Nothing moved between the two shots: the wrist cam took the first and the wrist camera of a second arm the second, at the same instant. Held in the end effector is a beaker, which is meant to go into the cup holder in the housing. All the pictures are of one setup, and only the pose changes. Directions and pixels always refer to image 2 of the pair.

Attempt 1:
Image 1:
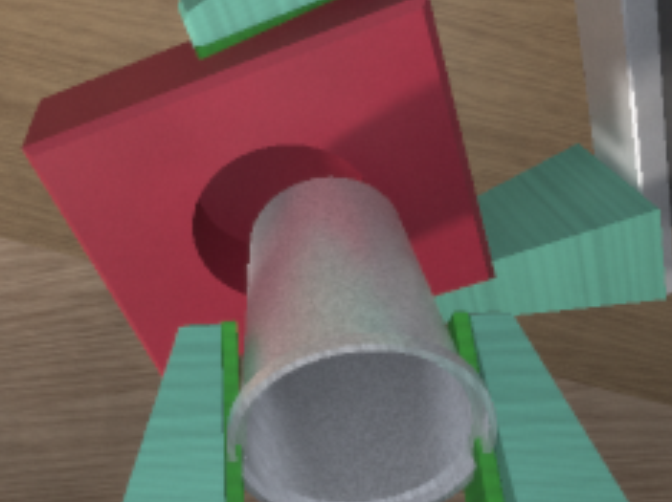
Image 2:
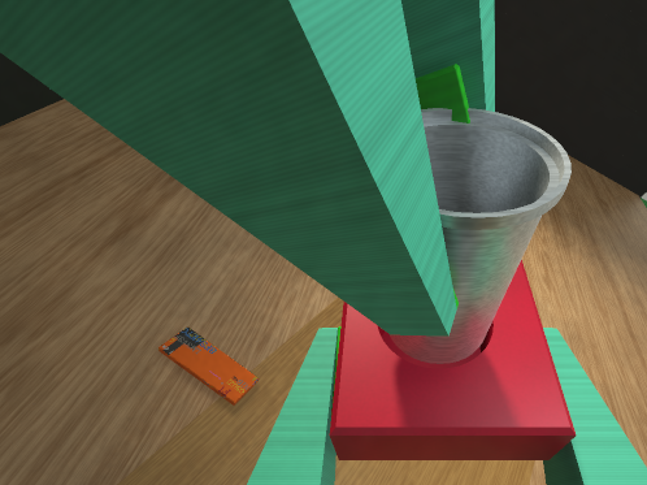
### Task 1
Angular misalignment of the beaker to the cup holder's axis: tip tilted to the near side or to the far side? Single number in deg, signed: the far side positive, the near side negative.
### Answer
-1
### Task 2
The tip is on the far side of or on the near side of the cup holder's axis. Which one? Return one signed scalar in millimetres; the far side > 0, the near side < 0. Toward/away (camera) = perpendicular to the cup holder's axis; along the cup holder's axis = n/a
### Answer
-6.4
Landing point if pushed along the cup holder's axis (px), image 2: (433, 336)
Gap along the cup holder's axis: 7.2 mm

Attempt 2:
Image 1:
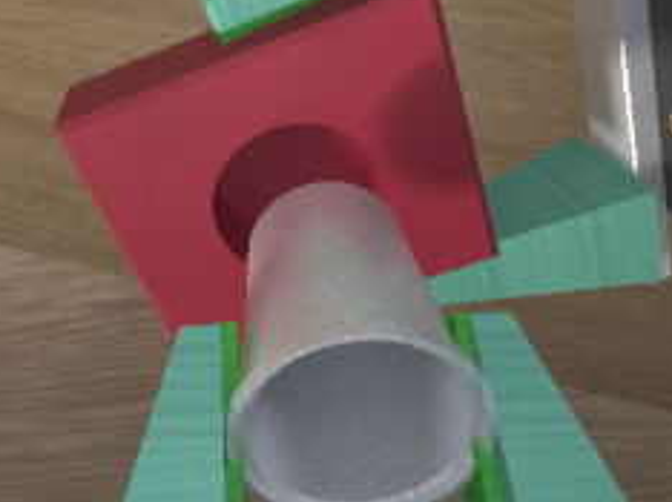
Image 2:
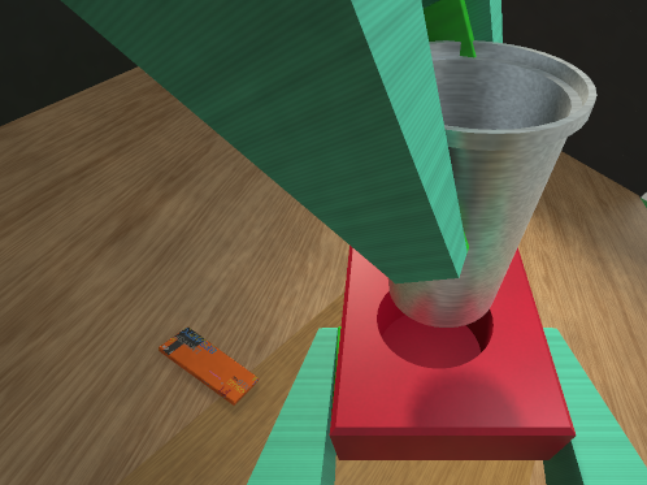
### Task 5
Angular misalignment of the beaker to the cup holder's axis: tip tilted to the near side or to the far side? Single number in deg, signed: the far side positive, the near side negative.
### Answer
0
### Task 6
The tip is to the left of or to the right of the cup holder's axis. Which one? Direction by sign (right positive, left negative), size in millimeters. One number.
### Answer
0.4
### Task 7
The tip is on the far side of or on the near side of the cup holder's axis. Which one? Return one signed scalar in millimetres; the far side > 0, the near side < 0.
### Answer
-2.8
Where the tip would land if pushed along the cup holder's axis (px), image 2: (435, 325)
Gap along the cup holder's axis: 16.5 mm

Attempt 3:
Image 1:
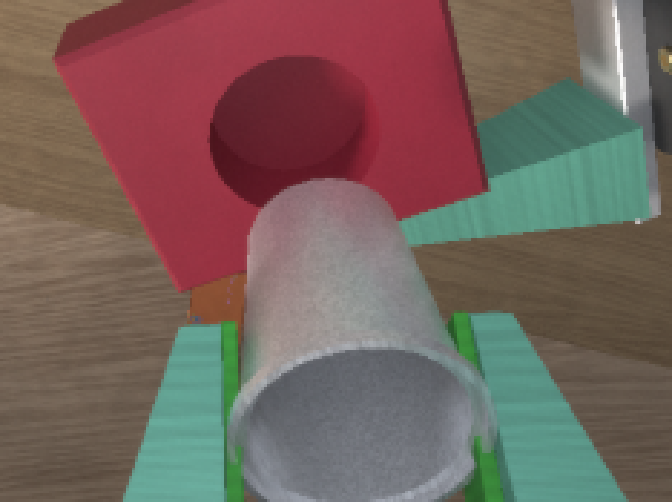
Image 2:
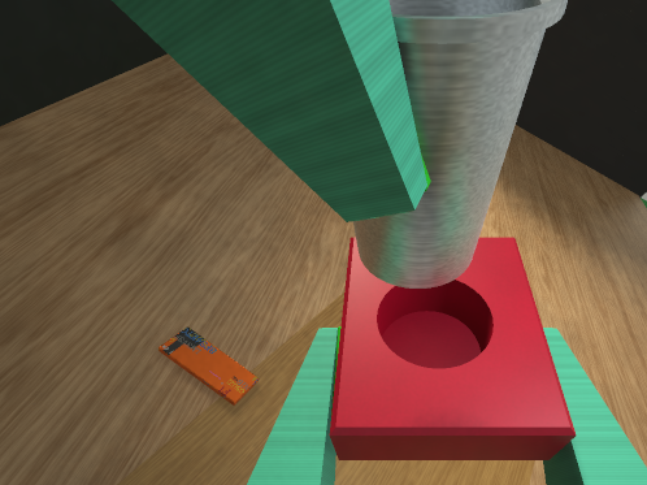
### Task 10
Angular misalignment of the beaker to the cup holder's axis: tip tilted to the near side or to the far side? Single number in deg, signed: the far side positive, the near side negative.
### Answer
0
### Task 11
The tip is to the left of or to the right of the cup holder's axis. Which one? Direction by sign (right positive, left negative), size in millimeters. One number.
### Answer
-6.5
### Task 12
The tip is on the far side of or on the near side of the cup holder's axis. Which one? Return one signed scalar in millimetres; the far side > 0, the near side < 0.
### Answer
-1.6
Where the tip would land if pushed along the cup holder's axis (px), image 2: (410, 319)
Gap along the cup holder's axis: 26.7 mm

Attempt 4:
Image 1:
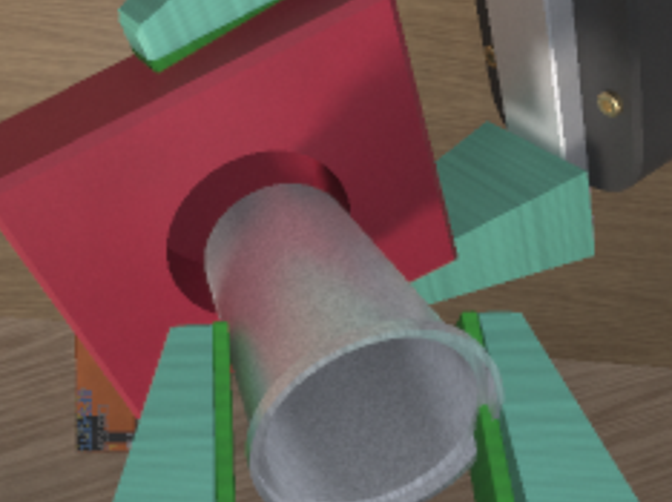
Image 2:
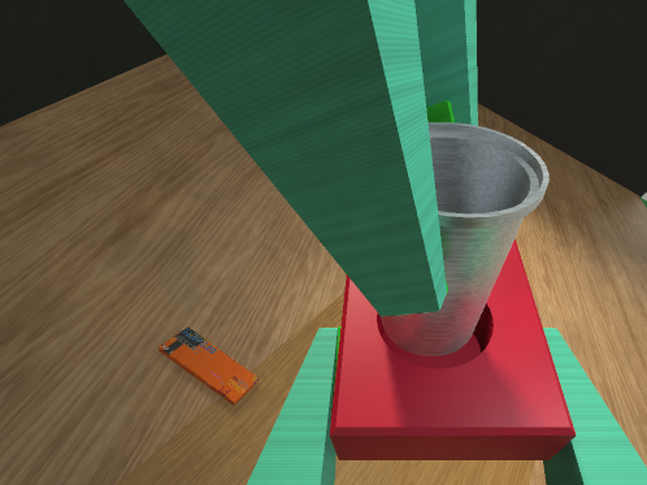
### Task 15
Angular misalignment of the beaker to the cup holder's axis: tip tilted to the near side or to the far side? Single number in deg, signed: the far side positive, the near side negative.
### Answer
-2
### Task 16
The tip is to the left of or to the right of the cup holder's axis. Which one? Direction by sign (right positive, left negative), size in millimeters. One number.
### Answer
-1.8
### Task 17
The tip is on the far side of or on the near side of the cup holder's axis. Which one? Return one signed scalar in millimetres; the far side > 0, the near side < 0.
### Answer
-2.0
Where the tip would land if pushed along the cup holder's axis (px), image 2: (427, 322)
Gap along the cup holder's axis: 2.3 mm

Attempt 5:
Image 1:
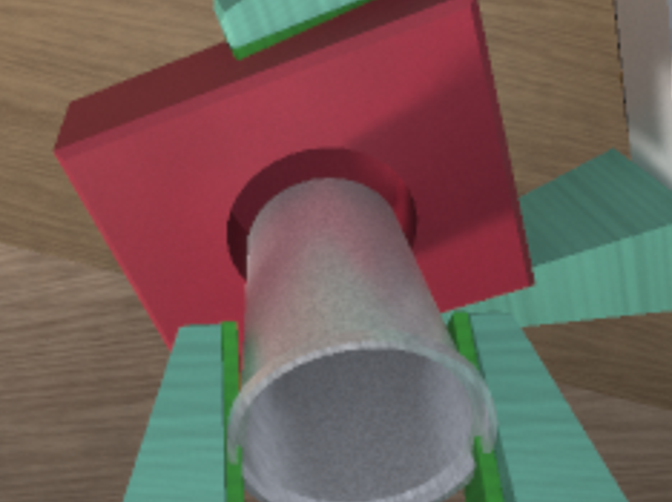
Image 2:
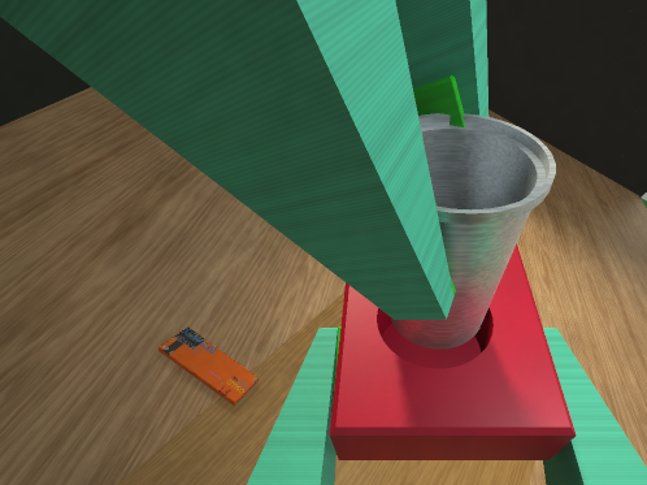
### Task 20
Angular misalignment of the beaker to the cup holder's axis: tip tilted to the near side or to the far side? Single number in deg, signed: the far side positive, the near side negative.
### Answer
0
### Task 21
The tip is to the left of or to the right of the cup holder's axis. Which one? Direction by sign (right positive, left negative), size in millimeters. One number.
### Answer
0.0
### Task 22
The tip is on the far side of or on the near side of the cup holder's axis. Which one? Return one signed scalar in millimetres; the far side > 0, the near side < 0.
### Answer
0.0
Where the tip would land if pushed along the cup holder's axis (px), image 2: (434, 317)
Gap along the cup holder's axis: 3.4 mm

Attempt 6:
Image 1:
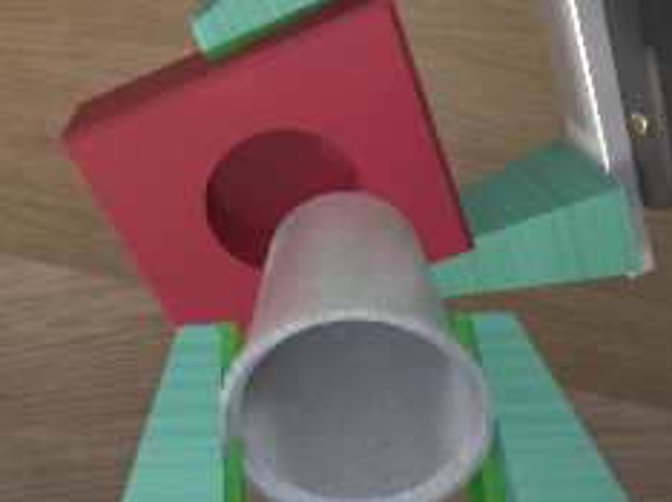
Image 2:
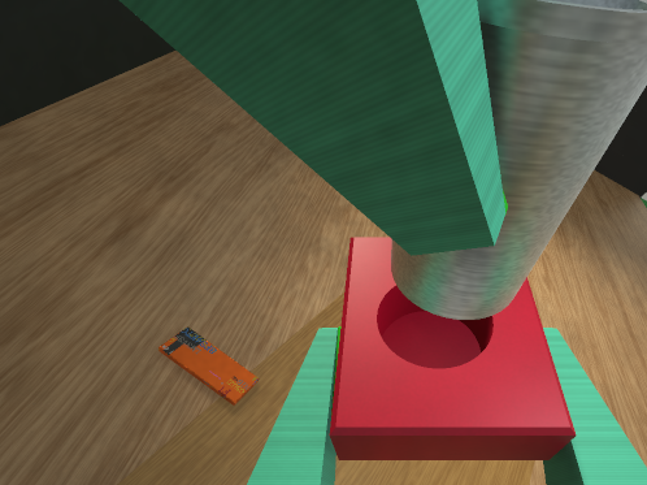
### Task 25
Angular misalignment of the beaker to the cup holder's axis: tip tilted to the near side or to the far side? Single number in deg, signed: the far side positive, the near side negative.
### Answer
-2
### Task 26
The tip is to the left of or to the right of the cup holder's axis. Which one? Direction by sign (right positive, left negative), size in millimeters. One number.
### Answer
2.6
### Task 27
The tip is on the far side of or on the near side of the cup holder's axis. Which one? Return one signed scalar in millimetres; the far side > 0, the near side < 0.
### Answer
-10.1
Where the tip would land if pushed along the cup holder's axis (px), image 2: (439, 349)
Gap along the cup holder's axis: 29.2 mm
